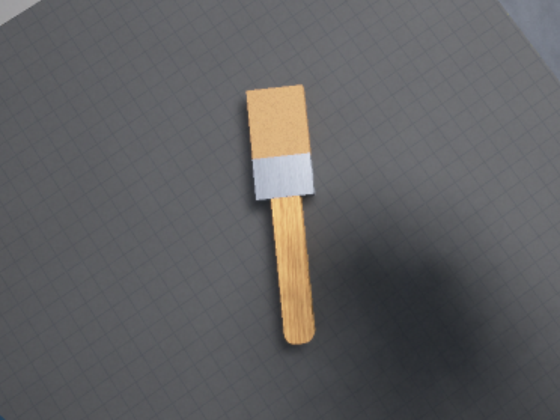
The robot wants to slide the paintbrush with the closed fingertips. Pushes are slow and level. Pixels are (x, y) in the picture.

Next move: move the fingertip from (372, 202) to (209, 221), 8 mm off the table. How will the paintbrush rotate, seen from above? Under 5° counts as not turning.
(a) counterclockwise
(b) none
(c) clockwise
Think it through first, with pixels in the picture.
In the picture, it goes mostly left.
The center of mass is at (286, 195).
The push's line passes below the center of mass.
Pushing left, below the center of mass, turns it clockwise.
Answer: c
